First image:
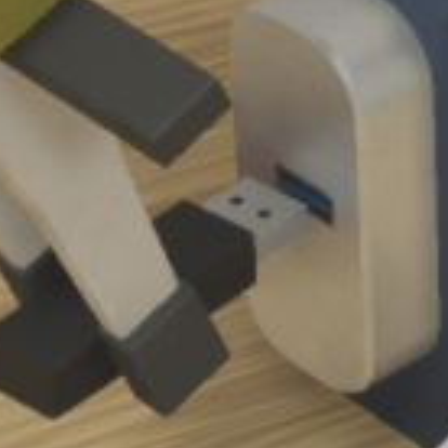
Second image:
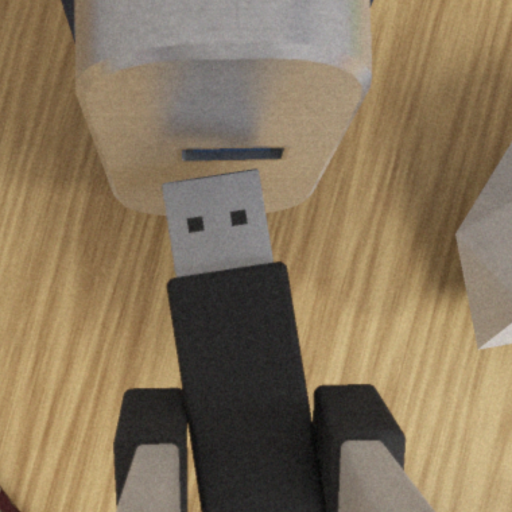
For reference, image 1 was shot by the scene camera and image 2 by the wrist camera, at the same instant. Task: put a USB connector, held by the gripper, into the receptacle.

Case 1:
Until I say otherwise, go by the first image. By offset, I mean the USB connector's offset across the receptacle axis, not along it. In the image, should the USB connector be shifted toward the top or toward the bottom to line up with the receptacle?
Toward the bottom
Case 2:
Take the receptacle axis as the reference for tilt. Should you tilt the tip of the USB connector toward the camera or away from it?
toward
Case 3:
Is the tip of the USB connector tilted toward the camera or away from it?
away
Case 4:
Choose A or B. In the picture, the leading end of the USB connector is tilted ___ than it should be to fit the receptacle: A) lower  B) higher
B
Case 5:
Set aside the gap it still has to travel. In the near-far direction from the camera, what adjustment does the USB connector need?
Move it nearer the camera.
